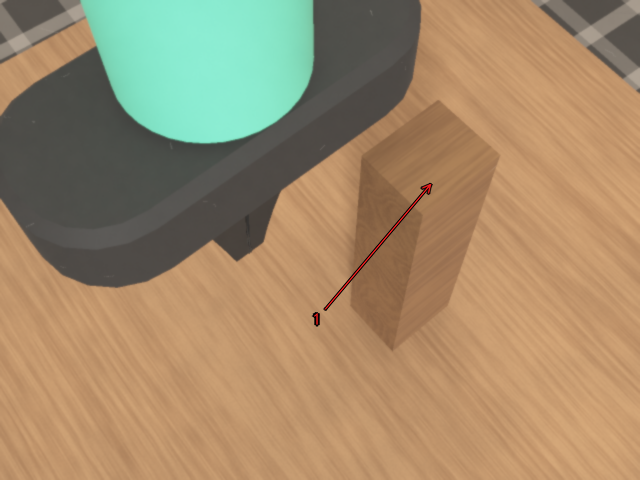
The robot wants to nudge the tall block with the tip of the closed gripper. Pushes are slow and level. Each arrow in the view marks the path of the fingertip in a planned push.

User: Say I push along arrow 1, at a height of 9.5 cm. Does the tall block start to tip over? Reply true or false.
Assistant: true
